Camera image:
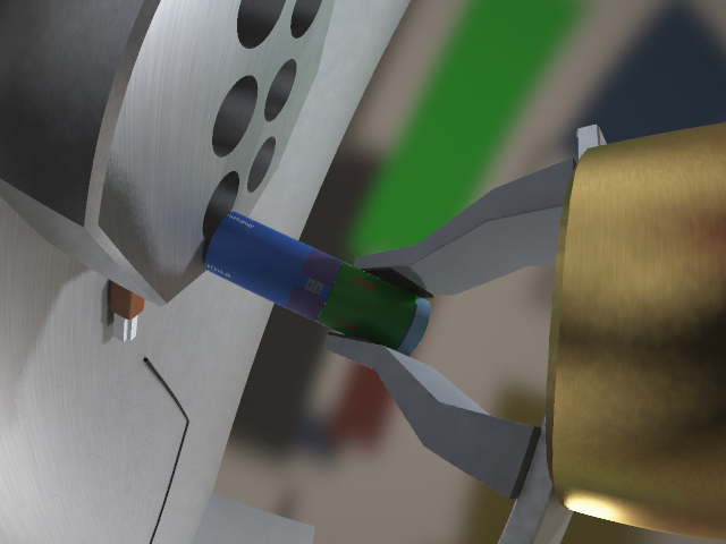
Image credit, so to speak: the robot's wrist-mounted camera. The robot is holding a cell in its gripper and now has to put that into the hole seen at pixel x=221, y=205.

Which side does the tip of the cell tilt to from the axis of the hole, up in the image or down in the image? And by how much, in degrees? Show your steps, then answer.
Tip at (220, 240)
50 mm back along its center line: (360, 305)
If it were straight, that would be at (362, 301)
The difference has a component of 5.0 px down in the image
At about 3.12 px/mm, that's 5.0 / 3.12 = 1.6 mm
Its tail end leans asin(1.6 / 50) = 2° that way, so its tip points up in the image
So: 2 degrees up
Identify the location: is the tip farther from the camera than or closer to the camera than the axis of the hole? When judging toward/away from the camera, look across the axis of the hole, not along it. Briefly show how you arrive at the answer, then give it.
Tip at (220, 240), hole at (221, 205)
Gap along the axis ≈ 1.5 mm
Pushed straight in, it lands at (216, 239)
Its miss has a component of 8.6 px farther from the camera
Scale that way ≈ 1.0 px/mm
Offset = 8.6 / 1.0 = 8.6 mm
So: farther
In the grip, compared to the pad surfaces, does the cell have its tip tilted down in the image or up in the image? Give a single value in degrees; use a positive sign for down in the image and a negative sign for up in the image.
-3
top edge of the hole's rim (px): (237, 172)
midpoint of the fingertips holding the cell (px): (363, 313)
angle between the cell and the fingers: 64 degrees
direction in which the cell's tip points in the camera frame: [-0.90, -0.42, -0.10]
